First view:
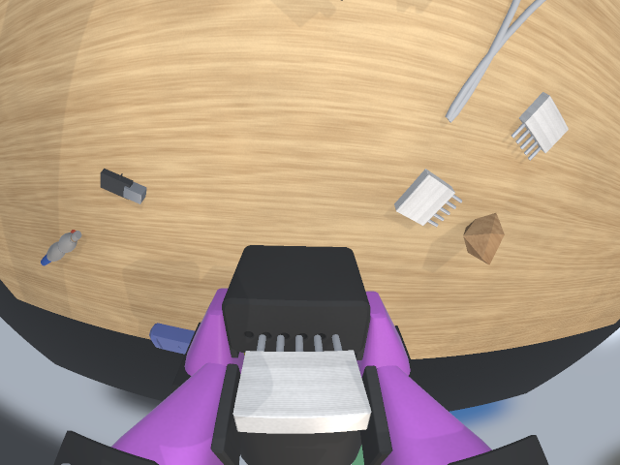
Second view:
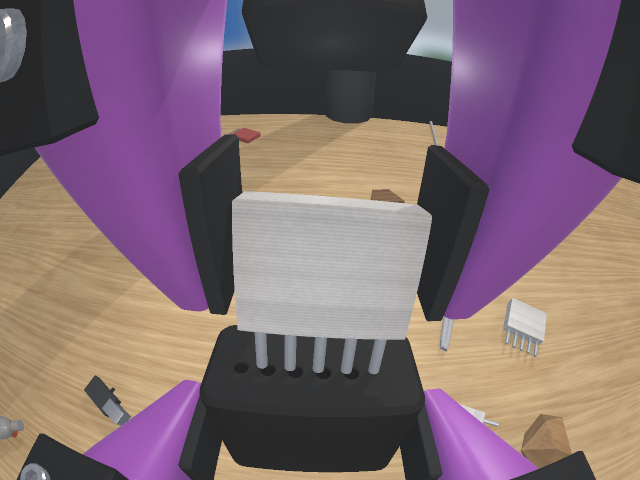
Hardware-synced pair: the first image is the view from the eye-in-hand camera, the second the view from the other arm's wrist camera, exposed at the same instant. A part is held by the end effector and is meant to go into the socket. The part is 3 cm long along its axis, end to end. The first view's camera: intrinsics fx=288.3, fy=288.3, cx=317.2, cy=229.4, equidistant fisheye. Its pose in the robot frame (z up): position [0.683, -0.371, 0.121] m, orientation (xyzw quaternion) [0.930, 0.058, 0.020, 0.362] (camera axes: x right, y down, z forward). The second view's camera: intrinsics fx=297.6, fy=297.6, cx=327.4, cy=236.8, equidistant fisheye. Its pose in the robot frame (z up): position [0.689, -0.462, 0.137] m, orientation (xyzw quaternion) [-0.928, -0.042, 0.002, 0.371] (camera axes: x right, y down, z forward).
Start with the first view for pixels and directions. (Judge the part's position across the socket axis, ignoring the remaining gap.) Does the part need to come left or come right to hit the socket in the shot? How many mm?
Left, 4.0 mm
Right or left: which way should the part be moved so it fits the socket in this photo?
left
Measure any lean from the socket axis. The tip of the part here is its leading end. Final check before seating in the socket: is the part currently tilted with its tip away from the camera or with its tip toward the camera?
It is tilted with its tip 8° away from the camera.
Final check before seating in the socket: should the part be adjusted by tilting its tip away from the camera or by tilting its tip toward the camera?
It should be adjusted by tilting its tip 8° toward the camera.
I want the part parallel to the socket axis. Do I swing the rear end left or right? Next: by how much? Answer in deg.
Left, 1°
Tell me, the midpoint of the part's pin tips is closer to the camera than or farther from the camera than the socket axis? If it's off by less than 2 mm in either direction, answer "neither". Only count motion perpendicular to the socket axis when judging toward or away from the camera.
neither
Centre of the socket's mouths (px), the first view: (284, 336)
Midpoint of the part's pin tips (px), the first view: (299, 337)
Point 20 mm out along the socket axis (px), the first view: (280, 395)
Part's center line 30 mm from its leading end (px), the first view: (302, 424)
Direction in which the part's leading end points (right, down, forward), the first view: [-0.07, -0.26, 0.96]
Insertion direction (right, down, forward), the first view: [-0.04, -0.39, 0.92]
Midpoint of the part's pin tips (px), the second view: (318, 369)
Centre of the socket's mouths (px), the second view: (295, 371)
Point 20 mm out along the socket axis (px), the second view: (293, 283)
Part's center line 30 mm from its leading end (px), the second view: (333, 203)
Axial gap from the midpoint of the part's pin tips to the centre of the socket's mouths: 0.06 cm
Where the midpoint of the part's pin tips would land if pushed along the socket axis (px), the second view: (318, 371)
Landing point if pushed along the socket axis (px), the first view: (299, 336)
